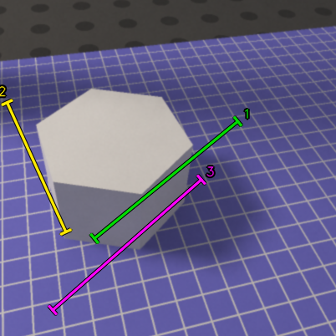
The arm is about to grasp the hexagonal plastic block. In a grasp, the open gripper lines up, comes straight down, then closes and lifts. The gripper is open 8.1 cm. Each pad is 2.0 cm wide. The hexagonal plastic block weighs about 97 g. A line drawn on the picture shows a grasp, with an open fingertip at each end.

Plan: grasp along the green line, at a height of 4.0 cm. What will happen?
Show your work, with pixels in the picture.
Open fingertips: (94, 238) and (237, 121)
Way in: clear.
Between the pads: nothing. They close 0.2 cm short of it.
Answer: The fingers miss it, and close on air.
